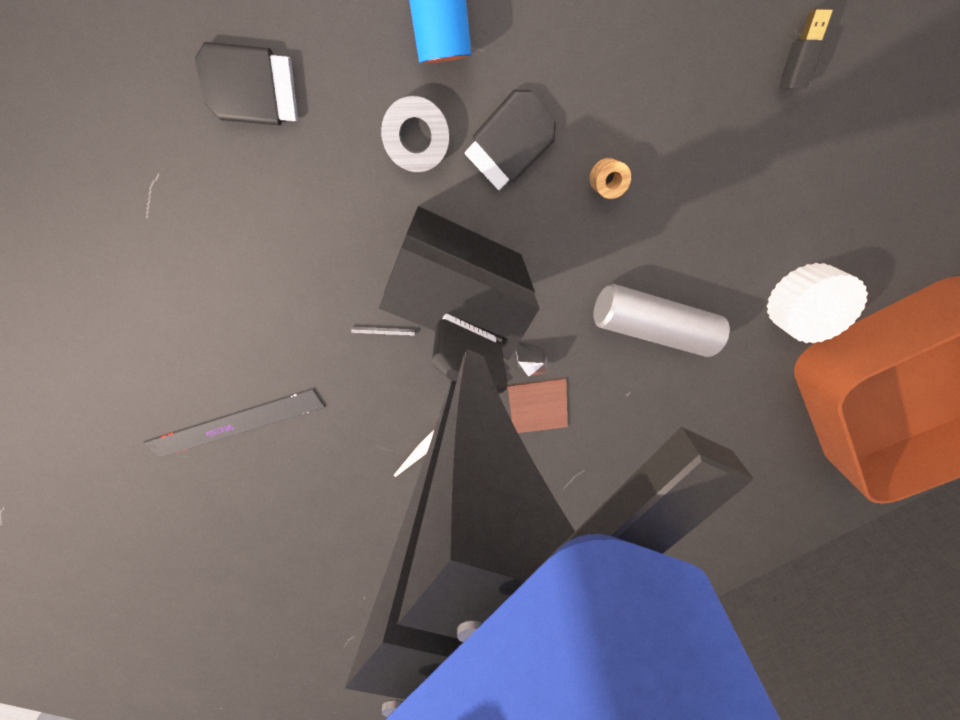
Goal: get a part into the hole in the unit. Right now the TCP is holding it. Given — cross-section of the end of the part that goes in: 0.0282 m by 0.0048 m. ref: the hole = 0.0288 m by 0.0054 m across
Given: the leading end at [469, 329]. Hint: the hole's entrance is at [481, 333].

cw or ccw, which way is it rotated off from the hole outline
cw
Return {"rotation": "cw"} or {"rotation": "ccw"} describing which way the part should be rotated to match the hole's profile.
{"rotation": "ccw"}
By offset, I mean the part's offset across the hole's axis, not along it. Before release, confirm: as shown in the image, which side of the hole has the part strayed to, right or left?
Left
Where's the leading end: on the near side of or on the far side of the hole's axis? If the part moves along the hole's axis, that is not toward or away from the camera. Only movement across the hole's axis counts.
near side
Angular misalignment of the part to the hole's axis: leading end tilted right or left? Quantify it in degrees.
0.0 degrees
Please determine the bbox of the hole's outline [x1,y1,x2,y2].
[454, 318, 508, 346]
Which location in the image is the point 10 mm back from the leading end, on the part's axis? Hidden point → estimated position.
[469, 338]
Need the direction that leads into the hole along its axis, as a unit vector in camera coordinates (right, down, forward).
[-0.03, -0.53, 0.85]
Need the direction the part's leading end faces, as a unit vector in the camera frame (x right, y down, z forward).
[-0.03, -0.53, 0.85]
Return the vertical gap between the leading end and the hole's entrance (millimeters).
1.0
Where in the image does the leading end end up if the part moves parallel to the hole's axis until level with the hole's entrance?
[469, 328]
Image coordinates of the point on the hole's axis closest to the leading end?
[481, 334]
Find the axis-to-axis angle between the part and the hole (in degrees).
0.0
